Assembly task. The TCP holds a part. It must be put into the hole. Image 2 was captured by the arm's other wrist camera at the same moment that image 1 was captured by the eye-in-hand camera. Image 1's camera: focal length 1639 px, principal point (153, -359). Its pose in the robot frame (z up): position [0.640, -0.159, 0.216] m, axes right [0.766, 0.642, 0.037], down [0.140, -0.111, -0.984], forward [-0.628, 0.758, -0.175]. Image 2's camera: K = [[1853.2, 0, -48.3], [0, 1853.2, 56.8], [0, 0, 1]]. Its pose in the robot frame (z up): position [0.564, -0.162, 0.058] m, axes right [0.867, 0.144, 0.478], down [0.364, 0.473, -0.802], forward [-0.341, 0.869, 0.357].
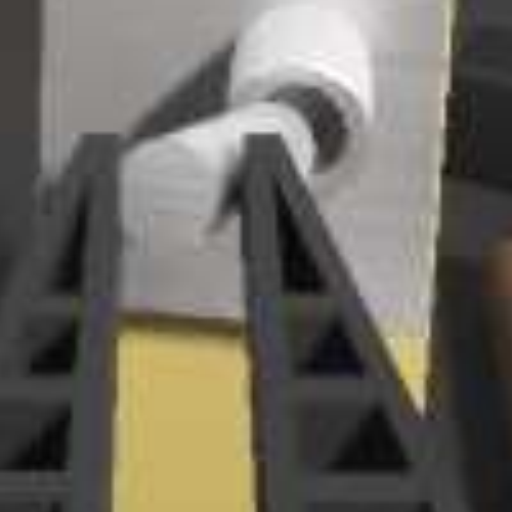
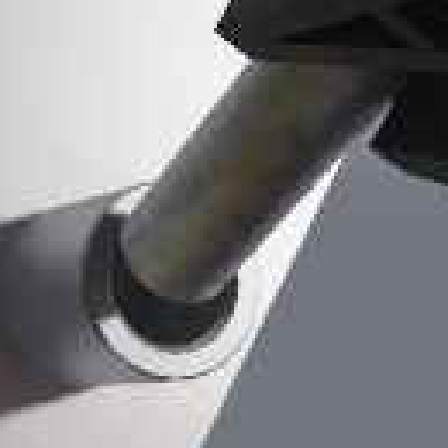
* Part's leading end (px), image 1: (271, 147)
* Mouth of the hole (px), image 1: (297, 134)
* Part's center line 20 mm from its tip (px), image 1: (231, 165)
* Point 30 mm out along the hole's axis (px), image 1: (291, 258)
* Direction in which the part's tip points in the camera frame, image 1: [0.30, 0.18, 0.94]
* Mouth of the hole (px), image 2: (173, 278)
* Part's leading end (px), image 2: (175, 251)
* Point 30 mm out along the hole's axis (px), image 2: (343, 249)
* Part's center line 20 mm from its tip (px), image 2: (269, 139)
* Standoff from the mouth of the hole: 5.1 mm
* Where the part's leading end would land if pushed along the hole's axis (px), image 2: (150, 256)
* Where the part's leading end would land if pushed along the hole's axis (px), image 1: (273, 128)

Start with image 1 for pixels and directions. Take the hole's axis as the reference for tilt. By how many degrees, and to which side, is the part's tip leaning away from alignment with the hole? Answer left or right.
13 degrees, right

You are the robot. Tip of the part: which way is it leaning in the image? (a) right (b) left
a

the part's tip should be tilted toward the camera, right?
yes
